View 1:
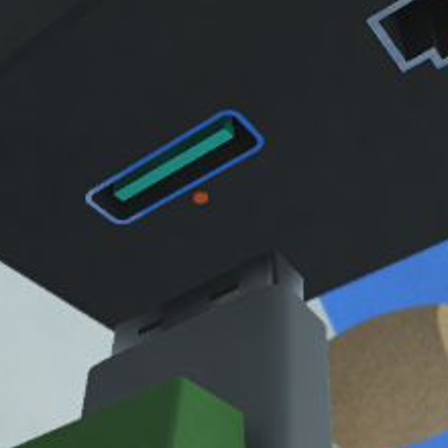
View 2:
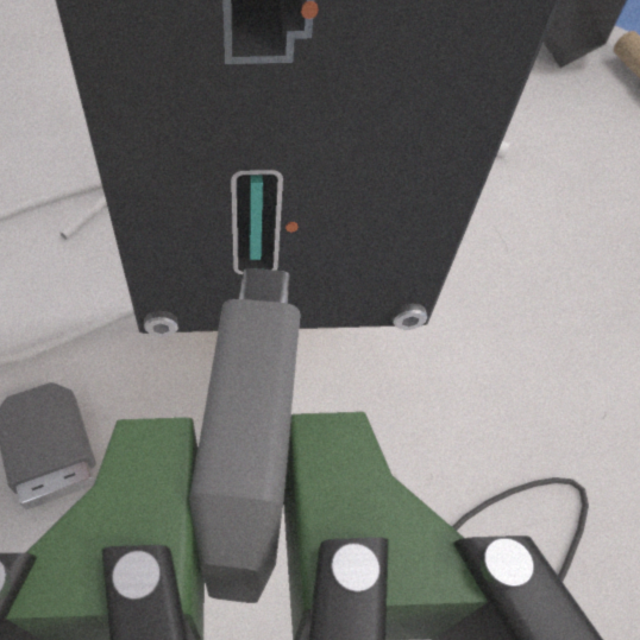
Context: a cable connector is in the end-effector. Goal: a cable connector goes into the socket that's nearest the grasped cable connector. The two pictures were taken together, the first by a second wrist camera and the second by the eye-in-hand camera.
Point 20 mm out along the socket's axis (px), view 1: [175, 297]
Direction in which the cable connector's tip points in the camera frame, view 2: [0.12, -0.85, 0.52]
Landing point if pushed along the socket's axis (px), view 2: [258, 210]
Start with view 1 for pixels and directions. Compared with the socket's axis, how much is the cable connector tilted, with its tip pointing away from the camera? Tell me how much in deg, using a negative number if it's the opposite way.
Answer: 7
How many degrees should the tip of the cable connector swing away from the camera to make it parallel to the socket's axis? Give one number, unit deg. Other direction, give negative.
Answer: -7
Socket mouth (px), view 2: [256, 227]
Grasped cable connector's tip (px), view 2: [265, 319]
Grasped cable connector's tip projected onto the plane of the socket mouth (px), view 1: [197, 158]
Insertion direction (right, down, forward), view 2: [-0.03, -0.85, 0.52]
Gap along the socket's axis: 22.7 mm
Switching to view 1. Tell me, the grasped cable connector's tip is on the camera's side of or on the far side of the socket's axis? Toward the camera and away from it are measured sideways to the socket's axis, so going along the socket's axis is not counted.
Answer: Camera's side
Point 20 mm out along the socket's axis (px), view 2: [261, 320]
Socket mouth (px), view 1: [171, 171]
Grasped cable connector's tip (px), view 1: [205, 304]
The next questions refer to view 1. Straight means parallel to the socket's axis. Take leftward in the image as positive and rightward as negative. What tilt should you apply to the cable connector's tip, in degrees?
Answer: 5°
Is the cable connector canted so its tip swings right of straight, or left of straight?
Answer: Right
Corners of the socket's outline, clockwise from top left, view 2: [235, 174], [278, 173], [273, 270], [237, 271]
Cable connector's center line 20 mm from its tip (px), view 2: [250, 439]
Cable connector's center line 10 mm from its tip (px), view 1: [200, 374]
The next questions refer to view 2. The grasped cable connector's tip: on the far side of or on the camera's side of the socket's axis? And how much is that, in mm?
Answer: 3.9 mm to the camera's side
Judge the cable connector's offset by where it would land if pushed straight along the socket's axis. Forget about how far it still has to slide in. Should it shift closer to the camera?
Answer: No
